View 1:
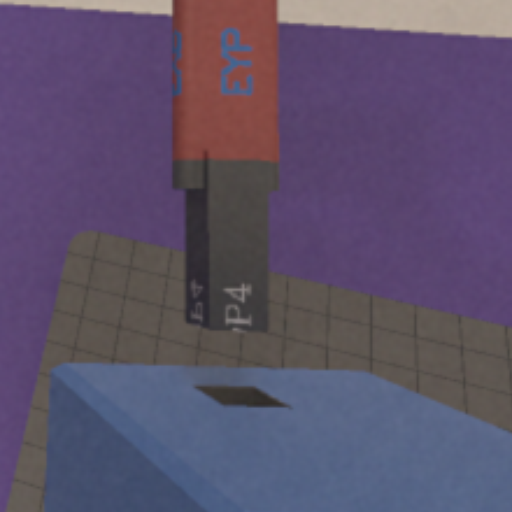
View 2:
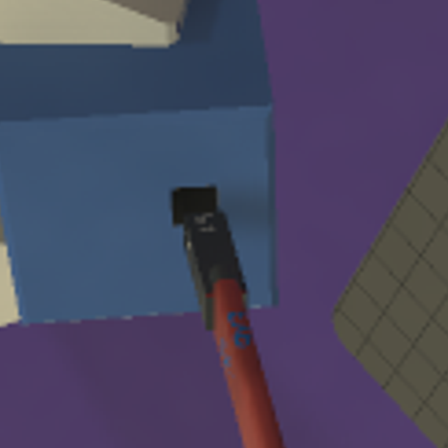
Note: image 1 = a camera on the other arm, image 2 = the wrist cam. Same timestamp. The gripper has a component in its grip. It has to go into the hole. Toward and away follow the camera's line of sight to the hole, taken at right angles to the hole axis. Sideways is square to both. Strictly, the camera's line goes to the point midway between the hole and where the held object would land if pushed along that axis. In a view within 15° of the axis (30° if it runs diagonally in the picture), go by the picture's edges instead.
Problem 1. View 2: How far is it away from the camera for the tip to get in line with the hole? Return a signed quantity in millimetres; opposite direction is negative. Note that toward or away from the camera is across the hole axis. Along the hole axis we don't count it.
1.0
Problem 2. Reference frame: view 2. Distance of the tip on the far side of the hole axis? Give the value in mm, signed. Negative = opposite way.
-1.0
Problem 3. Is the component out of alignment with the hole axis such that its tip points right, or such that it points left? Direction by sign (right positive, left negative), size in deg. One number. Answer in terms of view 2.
-6.1
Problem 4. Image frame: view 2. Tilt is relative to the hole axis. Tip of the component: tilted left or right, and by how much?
Left by 6.1°
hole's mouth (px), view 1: [239, 395]
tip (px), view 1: [225, 327]
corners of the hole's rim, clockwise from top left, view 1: [191, 385], [254, 386], [291, 407], [224, 405]
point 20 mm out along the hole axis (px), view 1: [253, 141]
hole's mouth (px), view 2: [194, 206]
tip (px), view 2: [203, 228]
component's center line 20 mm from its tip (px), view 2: [237, 351]
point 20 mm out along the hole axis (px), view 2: [207, 327]
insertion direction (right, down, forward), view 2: [-0.12, -0.79, 0.60]
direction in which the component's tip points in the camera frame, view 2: [-0.22, -0.78, 0.59]
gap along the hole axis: 5.2 mm
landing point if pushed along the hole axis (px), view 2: [200, 198]
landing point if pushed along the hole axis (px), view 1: [222, 392]
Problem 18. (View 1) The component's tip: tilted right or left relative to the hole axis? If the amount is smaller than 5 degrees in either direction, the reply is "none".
none
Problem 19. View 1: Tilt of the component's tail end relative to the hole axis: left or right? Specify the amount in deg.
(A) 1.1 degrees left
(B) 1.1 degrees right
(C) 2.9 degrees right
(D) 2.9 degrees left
D
